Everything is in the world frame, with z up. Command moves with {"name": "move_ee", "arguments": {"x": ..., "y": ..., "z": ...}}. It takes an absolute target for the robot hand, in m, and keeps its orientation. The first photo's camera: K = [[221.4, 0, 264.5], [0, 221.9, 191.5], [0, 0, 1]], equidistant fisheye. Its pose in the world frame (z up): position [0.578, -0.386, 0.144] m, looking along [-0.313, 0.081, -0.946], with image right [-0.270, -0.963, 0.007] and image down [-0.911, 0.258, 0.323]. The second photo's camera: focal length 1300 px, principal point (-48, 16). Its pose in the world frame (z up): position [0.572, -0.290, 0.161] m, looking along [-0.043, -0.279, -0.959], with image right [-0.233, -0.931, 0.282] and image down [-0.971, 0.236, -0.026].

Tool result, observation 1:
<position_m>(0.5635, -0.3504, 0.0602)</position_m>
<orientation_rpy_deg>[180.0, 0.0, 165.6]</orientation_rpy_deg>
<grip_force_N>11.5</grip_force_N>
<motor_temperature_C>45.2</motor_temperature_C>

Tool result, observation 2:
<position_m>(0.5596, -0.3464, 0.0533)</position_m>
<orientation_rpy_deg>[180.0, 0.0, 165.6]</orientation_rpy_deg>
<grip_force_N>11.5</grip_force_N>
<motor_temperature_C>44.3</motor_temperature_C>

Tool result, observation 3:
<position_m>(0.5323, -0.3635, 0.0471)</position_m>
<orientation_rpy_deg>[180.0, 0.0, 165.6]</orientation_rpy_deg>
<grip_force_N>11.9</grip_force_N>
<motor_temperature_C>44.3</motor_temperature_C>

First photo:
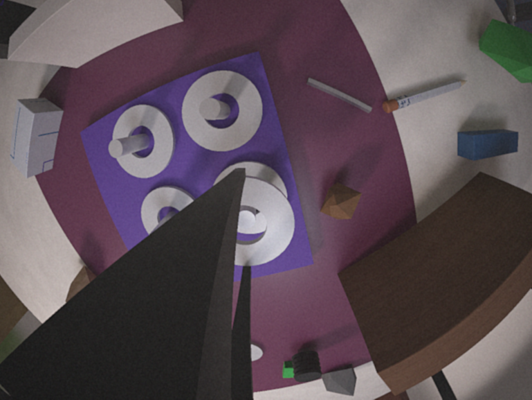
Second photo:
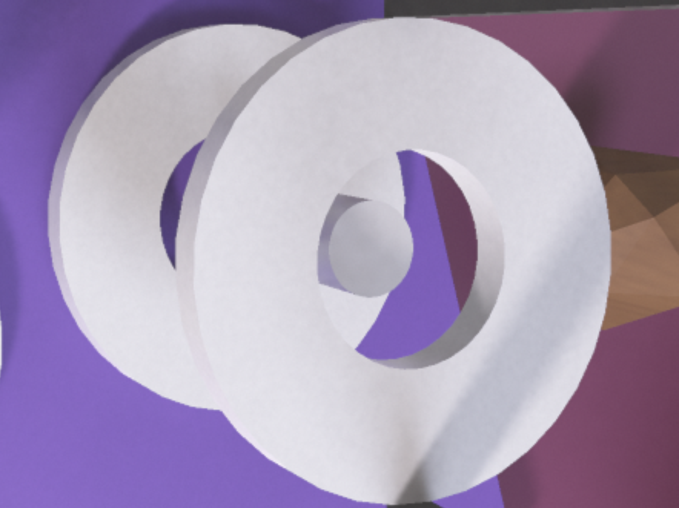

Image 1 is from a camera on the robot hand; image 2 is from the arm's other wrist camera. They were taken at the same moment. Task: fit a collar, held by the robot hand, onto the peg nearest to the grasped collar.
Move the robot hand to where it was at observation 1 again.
{"name": "move_ee", "arguments": {"x": 0.5635, "y": -0.3504, "z": 0.0602}}
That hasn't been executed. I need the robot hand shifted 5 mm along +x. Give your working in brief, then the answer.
Now at (0.5323, -0.3635, 0.0471)
Move by (0.0050, 0.0000, 0.0000)
x: 0.5323 + 0.0050 = 0.5373
y: -0.3635 + 0.0000 = -0.3635
z: 0.0471 + 0.0000 = 0.0471
=> {"name": "move_ee", "arguments": {"x": 0.5373, "y": -0.3635, "z": 0.0471}}
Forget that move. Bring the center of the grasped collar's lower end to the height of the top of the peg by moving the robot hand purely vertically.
{"name": "move_ee", "arguments": {"x": 0.5323, "y": -0.3635, "z": 0.0442}}
